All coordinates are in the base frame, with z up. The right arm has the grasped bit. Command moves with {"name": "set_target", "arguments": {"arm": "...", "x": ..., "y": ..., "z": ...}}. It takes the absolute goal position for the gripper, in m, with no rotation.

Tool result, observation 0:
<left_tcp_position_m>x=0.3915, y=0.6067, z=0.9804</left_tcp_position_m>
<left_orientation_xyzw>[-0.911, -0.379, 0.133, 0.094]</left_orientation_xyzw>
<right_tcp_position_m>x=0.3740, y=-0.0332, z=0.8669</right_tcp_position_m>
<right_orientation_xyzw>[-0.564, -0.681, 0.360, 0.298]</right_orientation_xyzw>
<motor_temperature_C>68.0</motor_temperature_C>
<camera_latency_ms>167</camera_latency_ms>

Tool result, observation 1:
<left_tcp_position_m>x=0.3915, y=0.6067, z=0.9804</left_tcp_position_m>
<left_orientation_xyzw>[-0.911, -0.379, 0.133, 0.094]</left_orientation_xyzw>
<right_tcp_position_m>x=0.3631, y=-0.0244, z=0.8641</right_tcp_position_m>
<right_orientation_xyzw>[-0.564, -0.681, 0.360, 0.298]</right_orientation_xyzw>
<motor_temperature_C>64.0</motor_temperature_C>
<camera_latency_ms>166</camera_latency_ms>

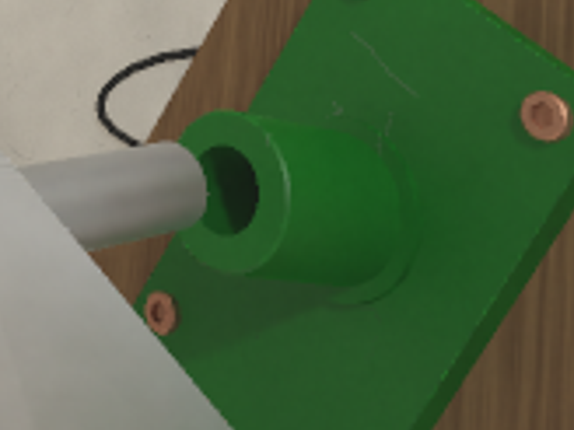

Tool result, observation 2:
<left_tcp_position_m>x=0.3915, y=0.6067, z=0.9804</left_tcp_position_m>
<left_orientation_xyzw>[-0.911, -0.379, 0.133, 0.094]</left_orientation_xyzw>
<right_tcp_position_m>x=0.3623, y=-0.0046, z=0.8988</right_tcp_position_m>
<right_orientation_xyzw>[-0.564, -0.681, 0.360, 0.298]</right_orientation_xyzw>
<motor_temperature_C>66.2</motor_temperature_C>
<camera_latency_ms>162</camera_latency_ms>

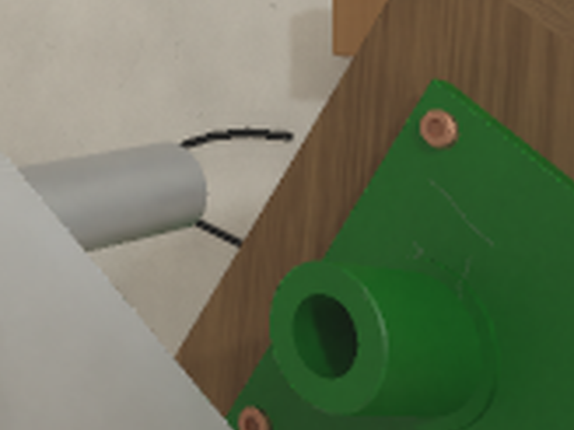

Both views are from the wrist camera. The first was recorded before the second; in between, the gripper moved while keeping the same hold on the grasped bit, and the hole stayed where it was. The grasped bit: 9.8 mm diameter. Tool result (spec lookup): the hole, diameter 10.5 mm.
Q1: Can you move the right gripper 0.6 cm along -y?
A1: {"name": "set_target", "arguments": {"arm": "right", "x": 0.3623, "y": -0.0106, "z": 0.8988}}

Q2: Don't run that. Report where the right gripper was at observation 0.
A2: x=0.3740, y=-0.0332, z=0.8669
